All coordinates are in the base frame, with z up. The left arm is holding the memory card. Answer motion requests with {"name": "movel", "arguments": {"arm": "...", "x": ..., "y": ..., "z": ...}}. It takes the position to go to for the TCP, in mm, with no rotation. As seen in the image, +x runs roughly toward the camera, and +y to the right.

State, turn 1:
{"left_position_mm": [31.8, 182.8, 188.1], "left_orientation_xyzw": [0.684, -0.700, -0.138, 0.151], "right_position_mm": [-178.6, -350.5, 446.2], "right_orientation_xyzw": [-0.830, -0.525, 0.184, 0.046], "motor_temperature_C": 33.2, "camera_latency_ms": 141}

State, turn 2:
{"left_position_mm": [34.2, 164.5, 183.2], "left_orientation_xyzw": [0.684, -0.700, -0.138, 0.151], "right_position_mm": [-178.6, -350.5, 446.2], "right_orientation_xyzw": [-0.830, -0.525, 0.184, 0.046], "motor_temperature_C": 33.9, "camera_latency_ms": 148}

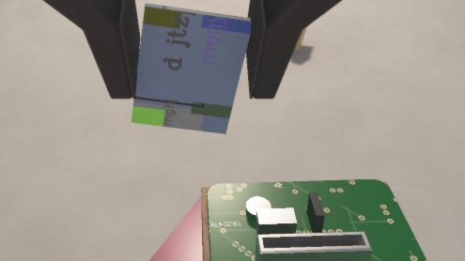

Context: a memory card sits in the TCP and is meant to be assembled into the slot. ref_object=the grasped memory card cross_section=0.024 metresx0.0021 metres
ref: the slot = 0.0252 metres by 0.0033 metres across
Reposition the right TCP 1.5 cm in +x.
{"name": "movel", "arguments": {"arm": "right", "x": -163.6, "y": -350.5, "z": 446.2}}
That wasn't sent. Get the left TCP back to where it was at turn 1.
{"name": "movel", "arguments": {"arm": "left", "x": 31.8, "y": 182.8, "z": 188.1}}
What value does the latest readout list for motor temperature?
33.9 C
